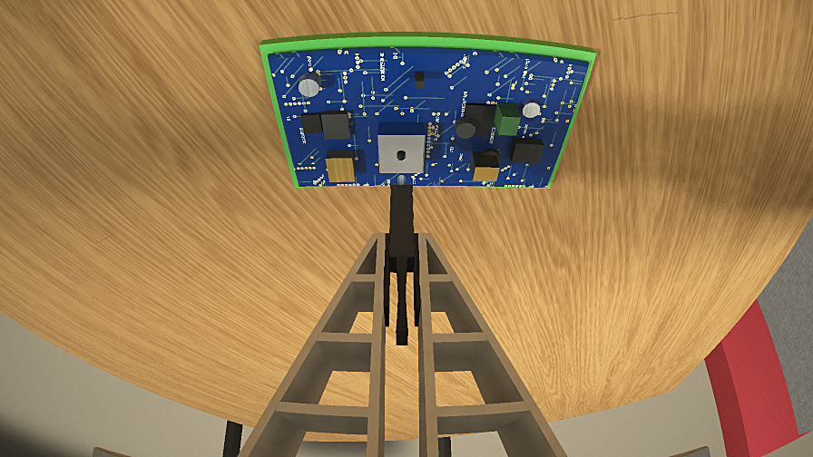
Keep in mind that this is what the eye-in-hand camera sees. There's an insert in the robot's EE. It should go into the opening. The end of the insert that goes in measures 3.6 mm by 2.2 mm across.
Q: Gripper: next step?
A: It's lined up and straight, so slide it straight in.
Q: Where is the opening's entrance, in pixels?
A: (401, 155)
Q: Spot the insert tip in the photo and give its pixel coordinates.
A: (401, 179)
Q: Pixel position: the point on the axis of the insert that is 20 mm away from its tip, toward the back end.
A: (401, 235)
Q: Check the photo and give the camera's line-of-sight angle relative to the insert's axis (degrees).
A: 44
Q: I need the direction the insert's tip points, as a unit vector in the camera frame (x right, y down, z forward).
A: [0.00, -0.78, 0.62]
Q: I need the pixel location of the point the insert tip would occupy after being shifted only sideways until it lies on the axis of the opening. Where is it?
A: (401, 179)
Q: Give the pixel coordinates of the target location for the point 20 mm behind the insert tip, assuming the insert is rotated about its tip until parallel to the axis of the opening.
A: (401, 235)
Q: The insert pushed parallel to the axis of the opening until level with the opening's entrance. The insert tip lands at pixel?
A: (401, 155)
